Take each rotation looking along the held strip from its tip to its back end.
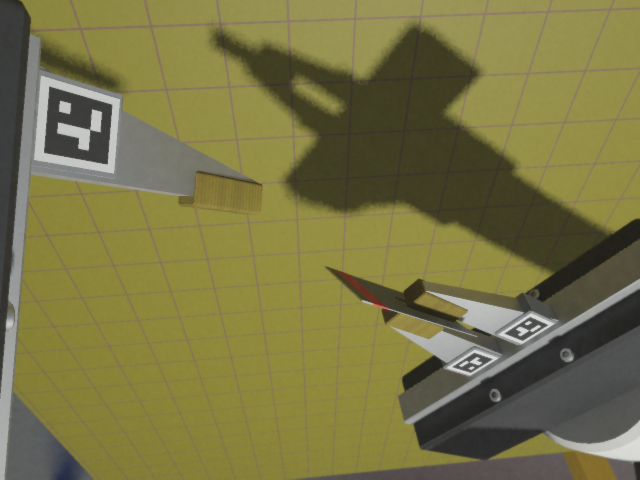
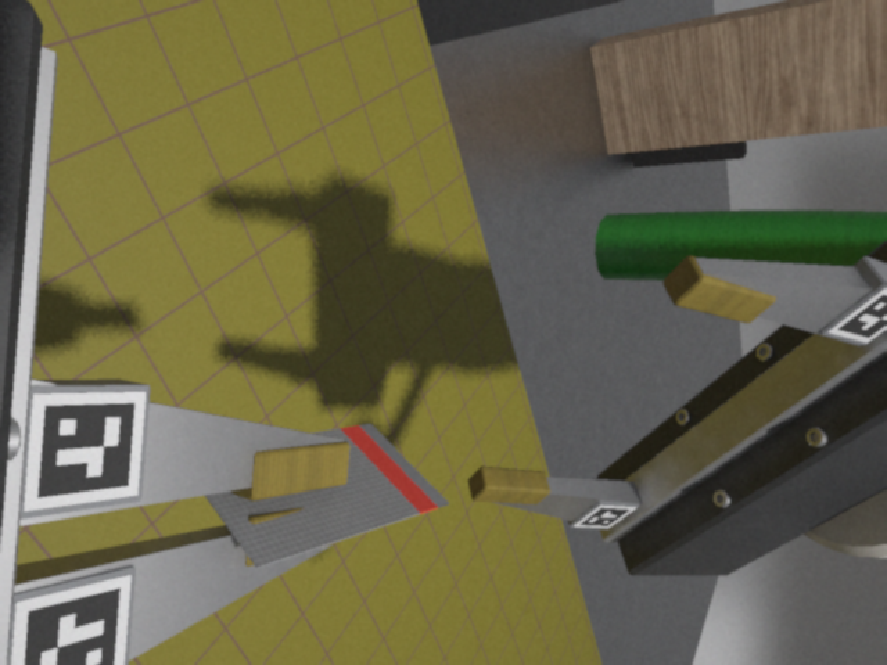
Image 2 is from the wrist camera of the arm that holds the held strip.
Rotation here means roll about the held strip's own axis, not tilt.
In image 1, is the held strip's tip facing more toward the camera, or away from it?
Toward
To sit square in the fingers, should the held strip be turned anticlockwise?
No
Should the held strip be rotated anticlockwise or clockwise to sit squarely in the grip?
Clockwise
